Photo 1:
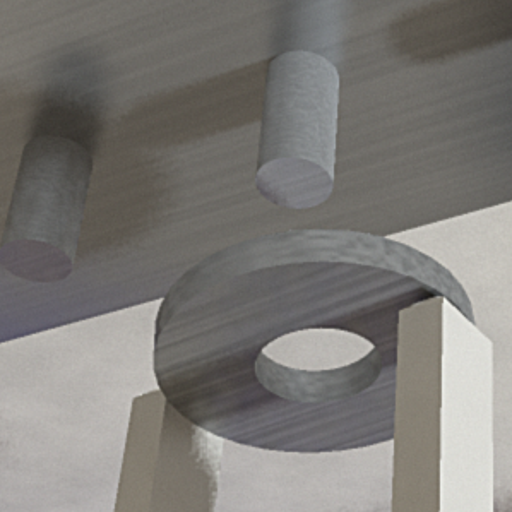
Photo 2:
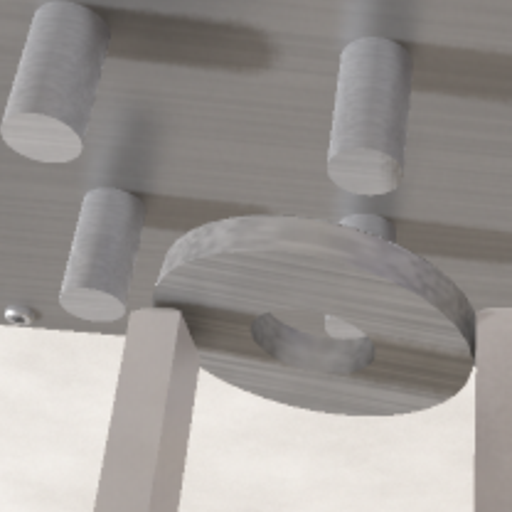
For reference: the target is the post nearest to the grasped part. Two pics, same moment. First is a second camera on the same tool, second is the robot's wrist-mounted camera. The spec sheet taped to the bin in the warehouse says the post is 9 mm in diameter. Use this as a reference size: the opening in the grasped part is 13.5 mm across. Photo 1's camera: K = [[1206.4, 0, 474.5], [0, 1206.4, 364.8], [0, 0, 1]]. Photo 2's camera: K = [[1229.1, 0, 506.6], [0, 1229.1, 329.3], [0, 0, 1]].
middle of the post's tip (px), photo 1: (294,183)
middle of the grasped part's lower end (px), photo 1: (317,334)
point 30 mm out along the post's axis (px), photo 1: (276,404)
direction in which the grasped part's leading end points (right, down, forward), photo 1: [-0.11, -0.81, 0.58]
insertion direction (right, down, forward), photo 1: [-0.02, -0.84, 0.54]
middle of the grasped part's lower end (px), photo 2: (322,307)
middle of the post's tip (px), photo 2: (365,172)
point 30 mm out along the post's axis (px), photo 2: (340,397)
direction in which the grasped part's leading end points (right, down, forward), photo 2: [0.14, -0.86, 0.50]
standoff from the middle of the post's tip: 21 mm
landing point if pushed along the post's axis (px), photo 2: (340,156)
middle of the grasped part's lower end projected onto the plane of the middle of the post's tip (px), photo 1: (326,189)

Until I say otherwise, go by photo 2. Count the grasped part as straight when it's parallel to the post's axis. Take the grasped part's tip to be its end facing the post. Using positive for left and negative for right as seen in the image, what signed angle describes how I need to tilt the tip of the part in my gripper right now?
6°

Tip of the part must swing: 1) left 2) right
1

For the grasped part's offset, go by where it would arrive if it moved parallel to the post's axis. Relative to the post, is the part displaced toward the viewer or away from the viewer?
Toward the viewer

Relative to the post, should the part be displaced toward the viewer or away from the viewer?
Away from the viewer

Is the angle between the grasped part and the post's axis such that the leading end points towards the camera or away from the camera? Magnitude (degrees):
1 deg towards

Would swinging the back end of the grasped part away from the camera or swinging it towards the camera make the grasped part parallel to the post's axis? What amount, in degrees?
1 deg towards
